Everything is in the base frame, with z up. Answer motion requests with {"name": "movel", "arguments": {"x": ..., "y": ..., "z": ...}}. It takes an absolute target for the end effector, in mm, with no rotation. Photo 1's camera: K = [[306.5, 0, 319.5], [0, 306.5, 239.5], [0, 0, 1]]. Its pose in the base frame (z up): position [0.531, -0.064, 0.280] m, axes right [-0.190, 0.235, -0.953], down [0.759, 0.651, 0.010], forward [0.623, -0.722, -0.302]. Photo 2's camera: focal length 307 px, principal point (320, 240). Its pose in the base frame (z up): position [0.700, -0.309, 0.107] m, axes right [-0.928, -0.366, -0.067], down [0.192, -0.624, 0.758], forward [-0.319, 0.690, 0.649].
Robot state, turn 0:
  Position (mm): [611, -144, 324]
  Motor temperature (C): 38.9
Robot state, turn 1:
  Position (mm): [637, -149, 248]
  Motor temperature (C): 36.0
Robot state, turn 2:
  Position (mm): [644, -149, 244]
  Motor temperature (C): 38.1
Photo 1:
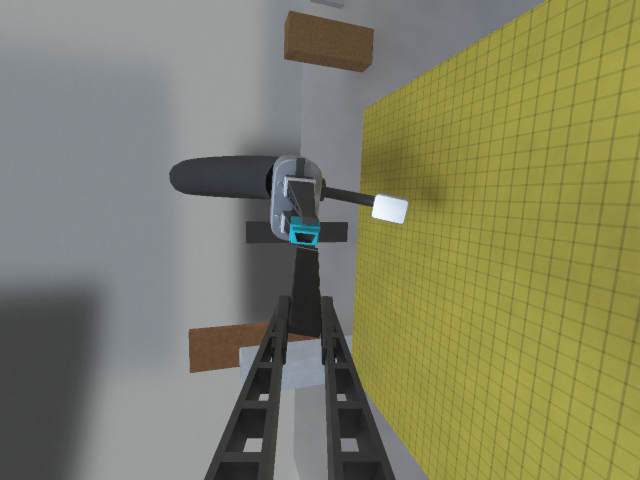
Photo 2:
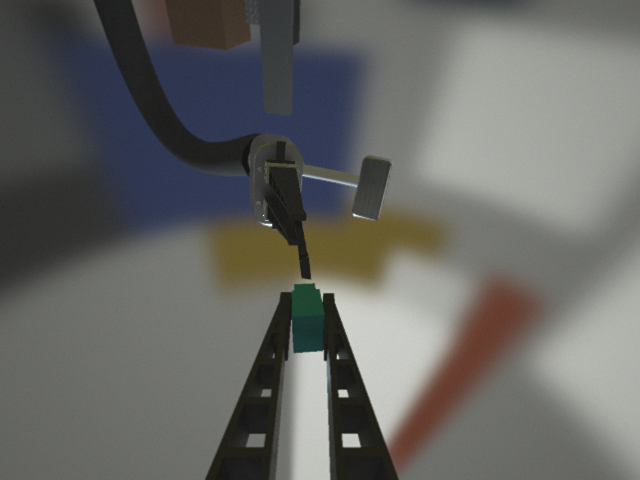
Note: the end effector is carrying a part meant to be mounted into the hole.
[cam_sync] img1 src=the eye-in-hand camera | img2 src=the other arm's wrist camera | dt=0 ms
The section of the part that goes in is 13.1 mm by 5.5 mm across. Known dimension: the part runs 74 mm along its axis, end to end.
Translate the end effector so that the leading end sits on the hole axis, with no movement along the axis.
{"name": "movel", "arguments": {"x": 646, "y": -149, "z": 245}}
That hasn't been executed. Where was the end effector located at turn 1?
[637, -149, 248]
